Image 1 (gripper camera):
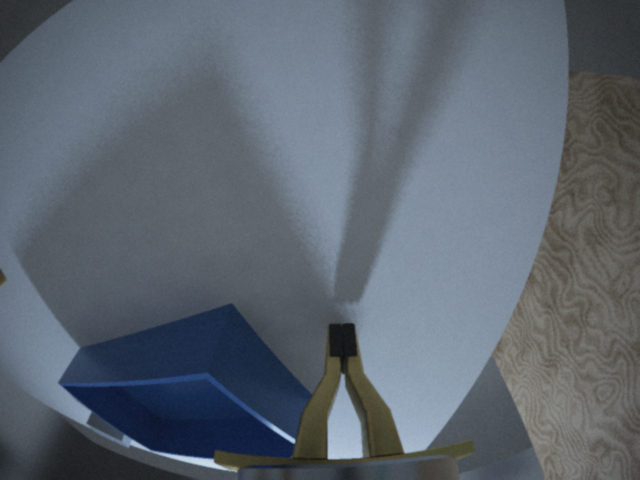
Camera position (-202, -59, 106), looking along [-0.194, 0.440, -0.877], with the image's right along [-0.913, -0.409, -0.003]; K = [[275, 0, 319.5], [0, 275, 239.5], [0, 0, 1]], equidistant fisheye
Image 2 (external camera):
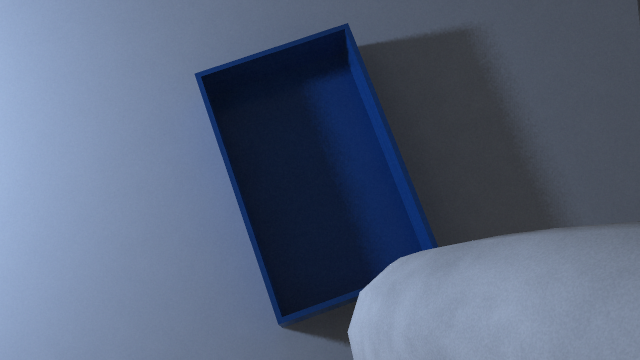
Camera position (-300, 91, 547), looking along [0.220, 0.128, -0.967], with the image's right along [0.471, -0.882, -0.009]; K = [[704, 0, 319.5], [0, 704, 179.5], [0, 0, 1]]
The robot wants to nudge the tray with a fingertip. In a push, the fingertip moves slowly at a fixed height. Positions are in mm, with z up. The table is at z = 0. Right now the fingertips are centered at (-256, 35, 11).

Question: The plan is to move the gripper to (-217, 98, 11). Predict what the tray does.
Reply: It slides along with almost no turn.
